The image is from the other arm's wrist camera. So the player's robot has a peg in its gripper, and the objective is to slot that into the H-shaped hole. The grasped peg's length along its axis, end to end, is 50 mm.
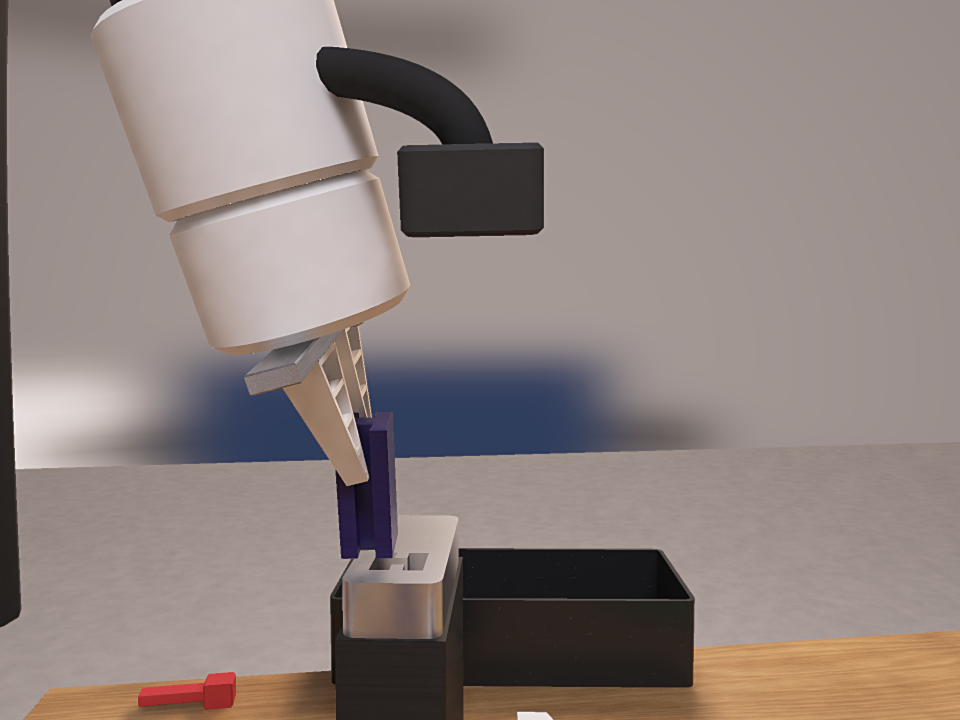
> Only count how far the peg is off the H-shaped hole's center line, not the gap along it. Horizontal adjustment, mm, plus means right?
11 mm
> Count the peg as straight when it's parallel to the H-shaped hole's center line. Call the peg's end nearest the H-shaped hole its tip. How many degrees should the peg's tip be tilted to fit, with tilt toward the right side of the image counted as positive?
-2°
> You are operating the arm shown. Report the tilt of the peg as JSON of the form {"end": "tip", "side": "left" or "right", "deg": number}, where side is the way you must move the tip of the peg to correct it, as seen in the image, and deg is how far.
{"end": "tip", "side": "left", "deg": 2}
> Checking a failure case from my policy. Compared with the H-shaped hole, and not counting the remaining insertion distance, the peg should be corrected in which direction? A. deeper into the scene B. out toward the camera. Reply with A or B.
A
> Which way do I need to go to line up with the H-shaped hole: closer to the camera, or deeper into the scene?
Deeper into the scene.
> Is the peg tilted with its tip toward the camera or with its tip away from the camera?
It's tilted 11° with its tip away from the camera.
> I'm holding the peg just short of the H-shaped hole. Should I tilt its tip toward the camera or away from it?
Toward the camera.
